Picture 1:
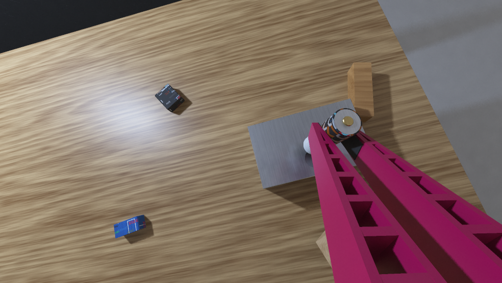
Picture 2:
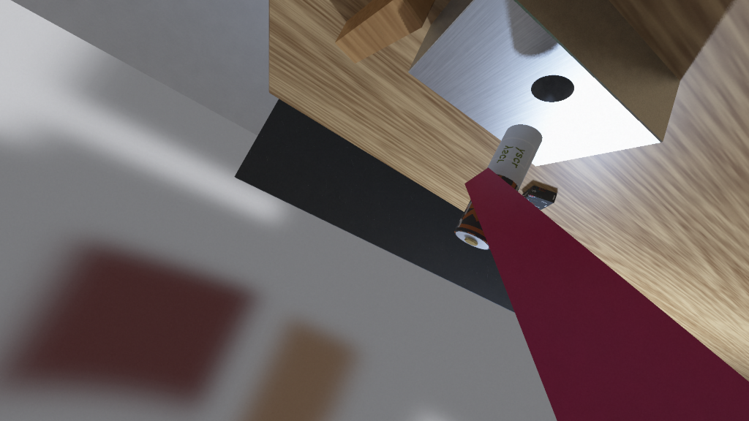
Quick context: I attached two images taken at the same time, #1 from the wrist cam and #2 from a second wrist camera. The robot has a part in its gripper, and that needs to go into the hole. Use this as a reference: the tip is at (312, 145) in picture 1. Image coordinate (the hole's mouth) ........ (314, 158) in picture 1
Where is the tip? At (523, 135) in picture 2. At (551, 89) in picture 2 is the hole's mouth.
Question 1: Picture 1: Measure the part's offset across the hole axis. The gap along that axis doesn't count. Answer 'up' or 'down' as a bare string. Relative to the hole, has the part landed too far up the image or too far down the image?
up
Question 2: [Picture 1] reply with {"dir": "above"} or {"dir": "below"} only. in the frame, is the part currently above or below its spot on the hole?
{"dir": "above"}
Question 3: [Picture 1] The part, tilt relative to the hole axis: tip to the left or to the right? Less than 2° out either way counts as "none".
left
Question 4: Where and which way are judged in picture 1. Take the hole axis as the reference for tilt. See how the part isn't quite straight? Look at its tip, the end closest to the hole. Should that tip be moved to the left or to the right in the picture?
Right
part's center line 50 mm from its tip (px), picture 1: (336, 129)
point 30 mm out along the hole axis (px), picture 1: (321, 153)
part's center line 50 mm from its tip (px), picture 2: (484, 214)
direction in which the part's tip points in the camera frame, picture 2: [0.51, -0.84, 0.22]
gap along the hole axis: 22.8 mm
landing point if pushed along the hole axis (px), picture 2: (537, 100)
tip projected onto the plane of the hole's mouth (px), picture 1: (308, 149)
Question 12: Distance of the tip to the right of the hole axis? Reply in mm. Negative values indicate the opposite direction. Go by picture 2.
-4.6
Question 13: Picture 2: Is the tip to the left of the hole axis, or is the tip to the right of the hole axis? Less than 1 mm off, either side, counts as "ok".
left
